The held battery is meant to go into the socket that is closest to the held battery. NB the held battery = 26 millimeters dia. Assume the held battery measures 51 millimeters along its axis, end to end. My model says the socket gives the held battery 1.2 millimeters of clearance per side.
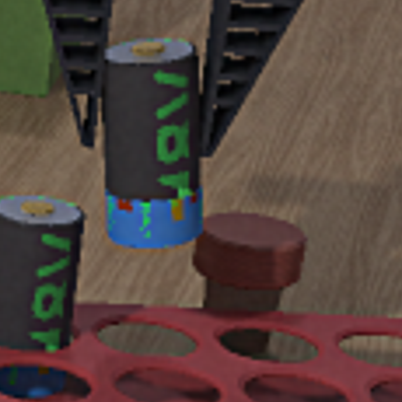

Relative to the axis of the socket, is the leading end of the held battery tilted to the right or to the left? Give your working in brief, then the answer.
Leading end at [155, 232]
50 mm back along its center line: [148, 51]
If it were straight, that would be at [180, 51]
The difference has a component of 31.8 px to the left
At about 3.81 px/mm, that's 31.8 / 3.81 = 8.3 mm
Its top leans asin(8.3 / 50) = 10° that way, so its leading end points to the right
Answer: Right
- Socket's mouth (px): [147, 335]
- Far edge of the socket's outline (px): [150, 317]
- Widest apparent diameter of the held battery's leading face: 95 px
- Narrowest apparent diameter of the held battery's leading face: 32 px
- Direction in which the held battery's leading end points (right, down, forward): [0.09, 0.87, 0.48]
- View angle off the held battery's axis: 70°
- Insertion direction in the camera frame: [-0.08, 0.87, 0.48]
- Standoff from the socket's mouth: 30.3 mm
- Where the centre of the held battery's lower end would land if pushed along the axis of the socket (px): [140, 336]
